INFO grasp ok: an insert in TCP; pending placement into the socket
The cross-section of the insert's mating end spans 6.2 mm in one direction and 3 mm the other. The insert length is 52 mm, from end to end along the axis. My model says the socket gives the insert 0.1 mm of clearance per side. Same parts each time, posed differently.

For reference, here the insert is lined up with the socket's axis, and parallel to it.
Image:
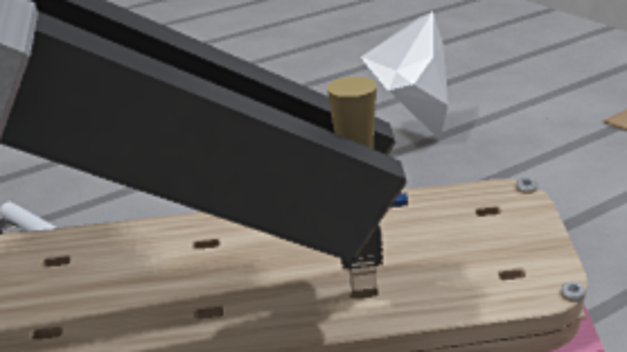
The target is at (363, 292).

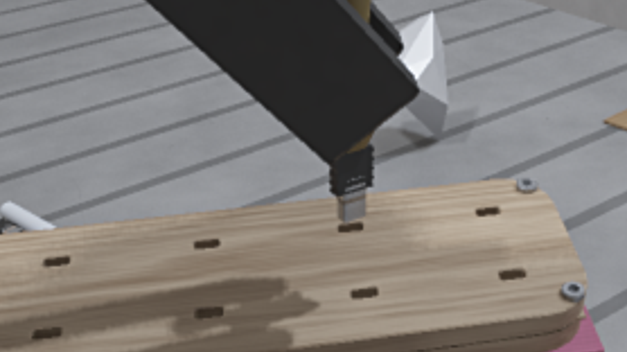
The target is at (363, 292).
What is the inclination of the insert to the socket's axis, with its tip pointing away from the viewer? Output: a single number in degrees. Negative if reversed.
-9.2
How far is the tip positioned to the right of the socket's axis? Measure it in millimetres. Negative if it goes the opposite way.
-2
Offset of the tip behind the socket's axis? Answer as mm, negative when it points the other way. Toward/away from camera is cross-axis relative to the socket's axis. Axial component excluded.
0

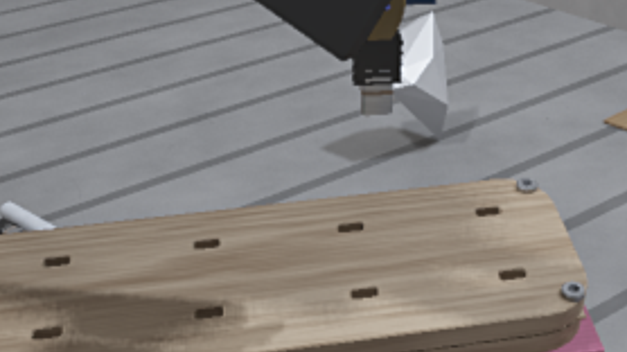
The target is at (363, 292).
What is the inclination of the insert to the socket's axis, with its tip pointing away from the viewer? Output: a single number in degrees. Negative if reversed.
0.4
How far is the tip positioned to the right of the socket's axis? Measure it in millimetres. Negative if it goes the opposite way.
5
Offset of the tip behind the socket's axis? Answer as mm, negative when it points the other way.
1

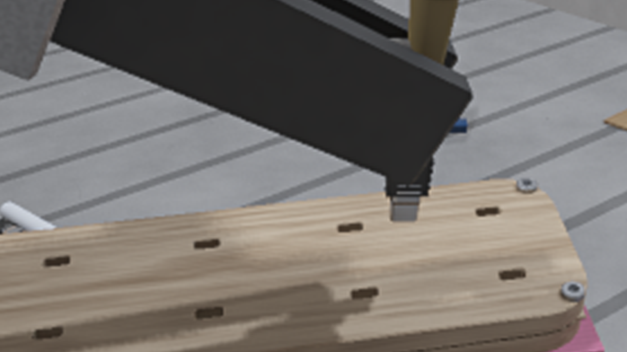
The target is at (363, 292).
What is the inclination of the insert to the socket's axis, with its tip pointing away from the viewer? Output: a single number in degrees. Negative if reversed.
-2.1
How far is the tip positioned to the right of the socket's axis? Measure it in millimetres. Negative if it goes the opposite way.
9
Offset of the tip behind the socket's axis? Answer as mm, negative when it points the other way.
2

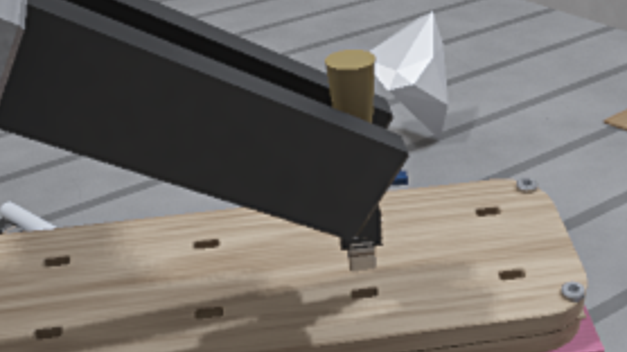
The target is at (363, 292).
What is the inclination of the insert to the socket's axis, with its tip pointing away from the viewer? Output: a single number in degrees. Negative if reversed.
0.1
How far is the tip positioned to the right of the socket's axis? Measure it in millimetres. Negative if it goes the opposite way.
0
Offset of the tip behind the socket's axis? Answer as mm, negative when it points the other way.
0

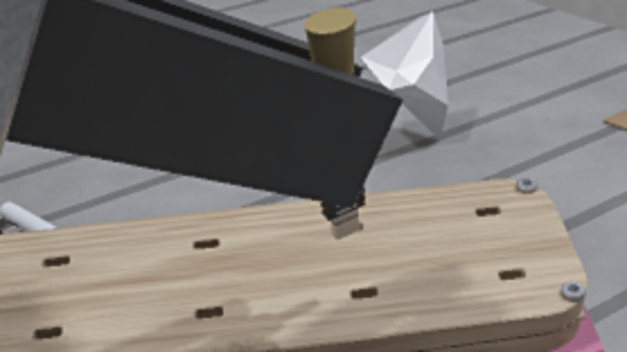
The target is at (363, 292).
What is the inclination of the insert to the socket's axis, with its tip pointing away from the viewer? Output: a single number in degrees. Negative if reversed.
5.1
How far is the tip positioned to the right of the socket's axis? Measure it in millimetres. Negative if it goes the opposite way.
-3

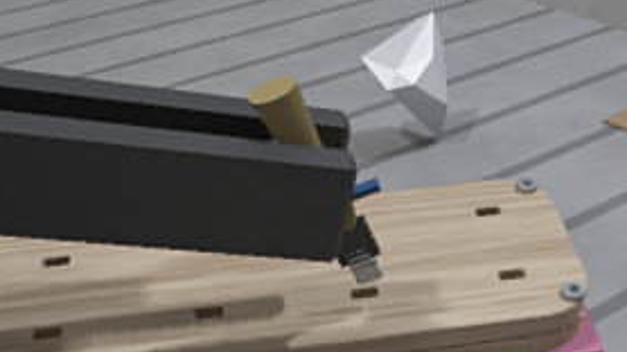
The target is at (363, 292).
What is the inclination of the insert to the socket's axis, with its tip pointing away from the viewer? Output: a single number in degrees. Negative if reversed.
1.9
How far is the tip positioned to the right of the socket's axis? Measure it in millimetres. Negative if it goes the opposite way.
2
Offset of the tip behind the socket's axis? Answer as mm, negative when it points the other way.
-4
